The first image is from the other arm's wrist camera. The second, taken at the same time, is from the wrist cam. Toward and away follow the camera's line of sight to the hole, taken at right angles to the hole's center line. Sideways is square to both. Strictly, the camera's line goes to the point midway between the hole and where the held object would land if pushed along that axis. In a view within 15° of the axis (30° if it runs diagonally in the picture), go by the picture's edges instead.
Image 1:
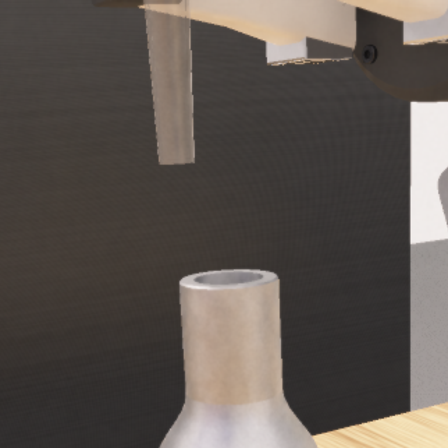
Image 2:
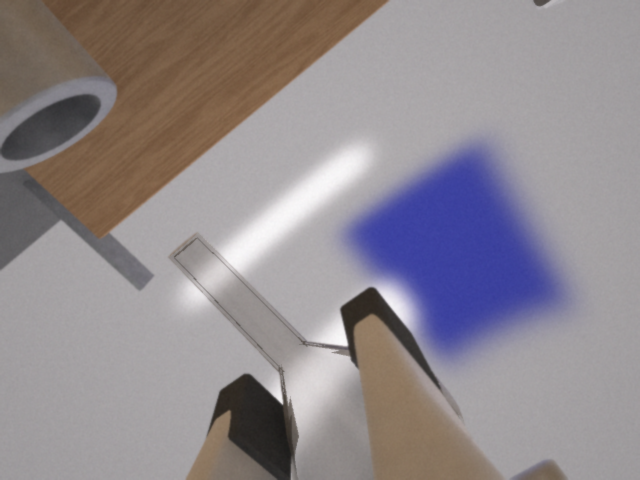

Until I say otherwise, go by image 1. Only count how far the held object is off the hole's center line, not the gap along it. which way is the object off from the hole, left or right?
left
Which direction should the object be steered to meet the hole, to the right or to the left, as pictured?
It should be steered to the right.
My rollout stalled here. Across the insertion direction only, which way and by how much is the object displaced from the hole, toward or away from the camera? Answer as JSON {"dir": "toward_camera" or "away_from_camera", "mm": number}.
{"dir": "toward_camera", "mm": 2.4}
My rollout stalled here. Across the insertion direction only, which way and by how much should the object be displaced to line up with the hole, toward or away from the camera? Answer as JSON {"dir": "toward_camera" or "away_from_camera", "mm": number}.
{"dir": "away_from_camera", "mm": 2.4}
